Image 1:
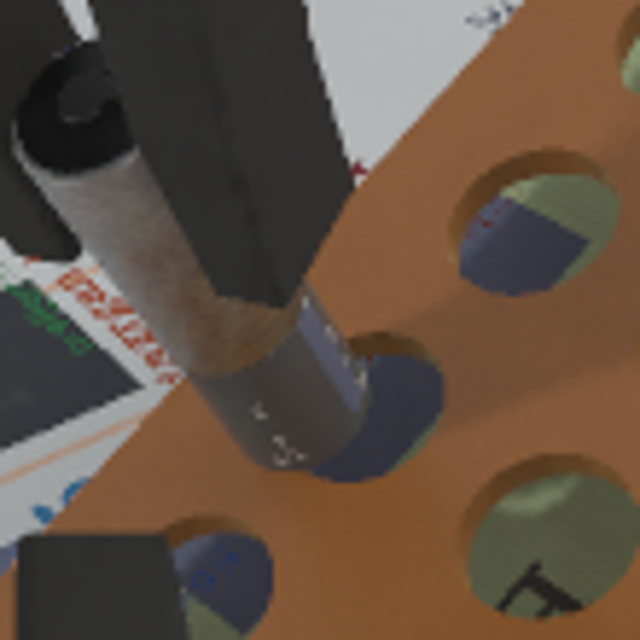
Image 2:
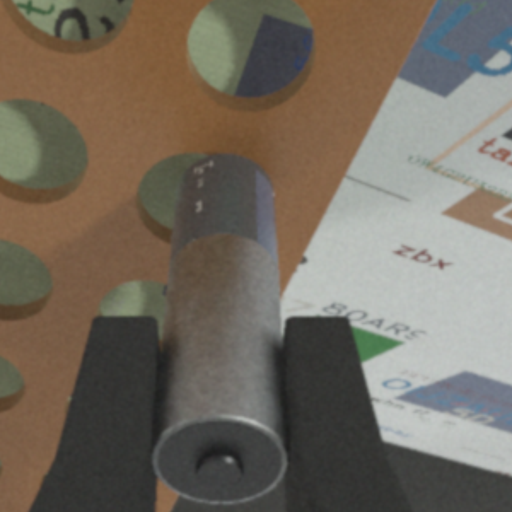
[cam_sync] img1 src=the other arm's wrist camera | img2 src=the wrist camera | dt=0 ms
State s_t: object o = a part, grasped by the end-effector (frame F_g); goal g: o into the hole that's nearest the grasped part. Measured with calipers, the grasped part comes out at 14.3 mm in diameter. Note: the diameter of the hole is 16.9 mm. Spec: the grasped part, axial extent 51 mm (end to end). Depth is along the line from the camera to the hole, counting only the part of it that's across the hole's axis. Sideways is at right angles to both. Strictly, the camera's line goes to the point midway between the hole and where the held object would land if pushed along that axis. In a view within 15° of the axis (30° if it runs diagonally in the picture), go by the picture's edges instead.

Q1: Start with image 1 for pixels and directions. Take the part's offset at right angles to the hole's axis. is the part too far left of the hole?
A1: yes

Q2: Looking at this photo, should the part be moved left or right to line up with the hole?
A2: It should be moved right.

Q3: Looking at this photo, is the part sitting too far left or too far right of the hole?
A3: It's sitting too far left.

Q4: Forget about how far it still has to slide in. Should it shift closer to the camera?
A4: Yes

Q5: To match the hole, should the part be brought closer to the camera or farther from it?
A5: Closer
